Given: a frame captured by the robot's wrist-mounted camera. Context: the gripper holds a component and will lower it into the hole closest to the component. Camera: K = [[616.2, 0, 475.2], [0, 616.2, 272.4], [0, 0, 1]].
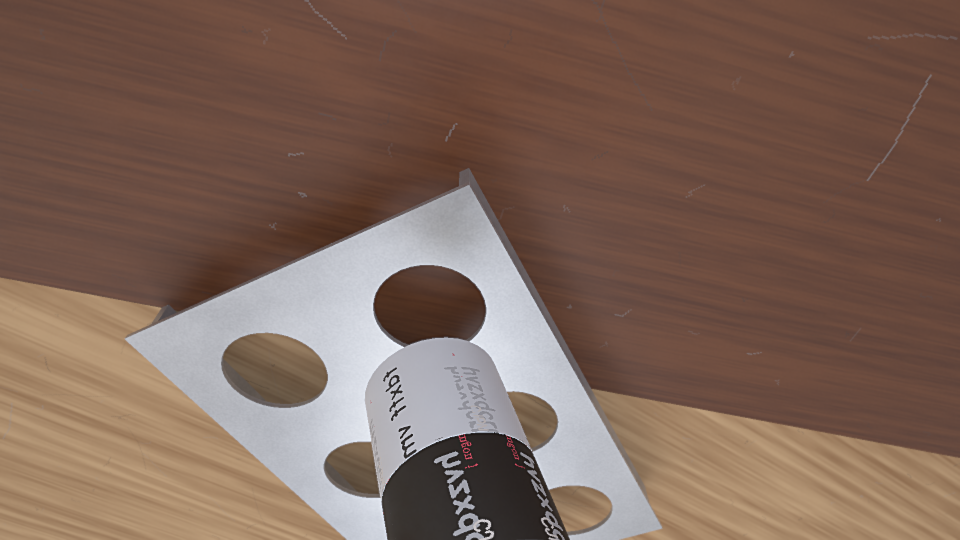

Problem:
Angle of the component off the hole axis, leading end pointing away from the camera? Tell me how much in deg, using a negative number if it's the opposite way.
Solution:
3
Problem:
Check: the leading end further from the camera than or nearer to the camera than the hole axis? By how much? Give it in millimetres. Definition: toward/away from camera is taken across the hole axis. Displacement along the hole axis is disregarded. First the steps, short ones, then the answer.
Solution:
Leading end at [432, 389], hole at [429, 311]
Gap along the axis ≈ 35.1 mm
Pushed straight in, it lands at [439, 300]
Its miss has a component of 11.4 px nearer to the camera
Scale that way ≈ 2.66 px/mm
Offset = 11.4 / 2.66 = 4.3 mm
=> Nearer, 4.3 mm
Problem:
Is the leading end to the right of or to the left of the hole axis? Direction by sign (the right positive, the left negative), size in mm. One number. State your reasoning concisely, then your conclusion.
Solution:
Leading end at [432, 389], hole at [429, 311]
Gap along the axis ≈ 35.1 mm
Pushed straight in, it lands at [439, 300]
Its miss has a component of 8.5 px to the right
Scale that way ≈ 3.42 px/mm
Offset = 8.5 / 3.42 = 2.5 mm
=> 2.5
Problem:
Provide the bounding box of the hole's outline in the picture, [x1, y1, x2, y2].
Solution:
[373, 264, 486, 352]
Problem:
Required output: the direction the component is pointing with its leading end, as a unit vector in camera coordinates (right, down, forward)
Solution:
[-0.26, -0.55, 0.80]
